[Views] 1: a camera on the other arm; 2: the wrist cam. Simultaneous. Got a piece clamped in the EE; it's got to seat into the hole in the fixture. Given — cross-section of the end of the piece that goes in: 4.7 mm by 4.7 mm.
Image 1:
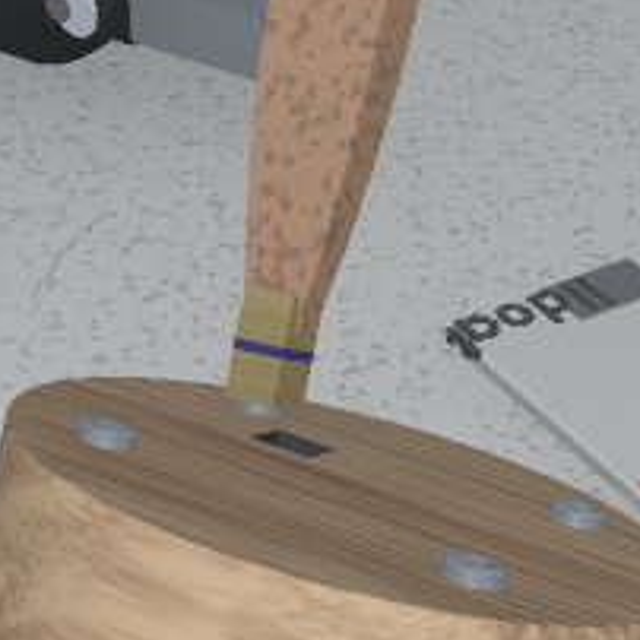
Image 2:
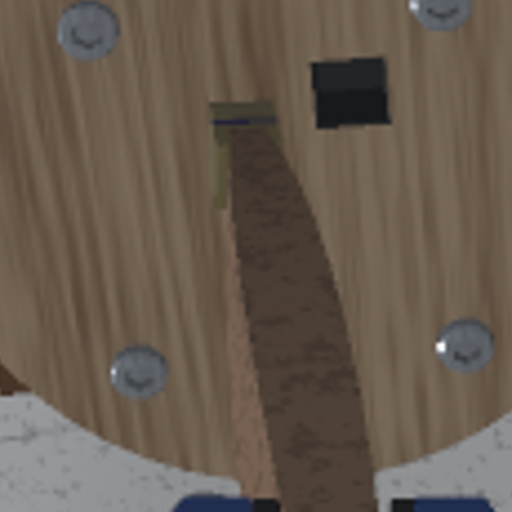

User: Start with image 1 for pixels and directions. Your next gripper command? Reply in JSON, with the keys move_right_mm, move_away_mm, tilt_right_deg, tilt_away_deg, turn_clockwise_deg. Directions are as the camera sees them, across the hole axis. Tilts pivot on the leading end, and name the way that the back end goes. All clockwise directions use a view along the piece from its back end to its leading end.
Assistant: {"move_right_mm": 3.2, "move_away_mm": 7.7, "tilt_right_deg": 3, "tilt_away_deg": -9, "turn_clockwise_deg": -7}

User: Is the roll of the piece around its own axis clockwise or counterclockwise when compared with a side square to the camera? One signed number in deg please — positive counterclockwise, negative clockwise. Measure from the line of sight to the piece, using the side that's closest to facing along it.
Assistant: -31
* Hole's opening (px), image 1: (293, 443)
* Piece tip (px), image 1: (263, 403)
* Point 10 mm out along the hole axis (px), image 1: (321, 332)
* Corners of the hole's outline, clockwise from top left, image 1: (252, 437), (279, 430), (333, 449), (307, 457)
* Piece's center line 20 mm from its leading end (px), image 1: (311, 161)
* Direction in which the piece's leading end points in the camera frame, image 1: [-0.19, 0.98, -0.01]
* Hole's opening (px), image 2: (351, 93)
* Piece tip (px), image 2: (240, 130)
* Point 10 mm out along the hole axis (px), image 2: (353, 156)
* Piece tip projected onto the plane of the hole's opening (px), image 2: (242, 102)
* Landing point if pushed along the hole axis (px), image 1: (250, 455)
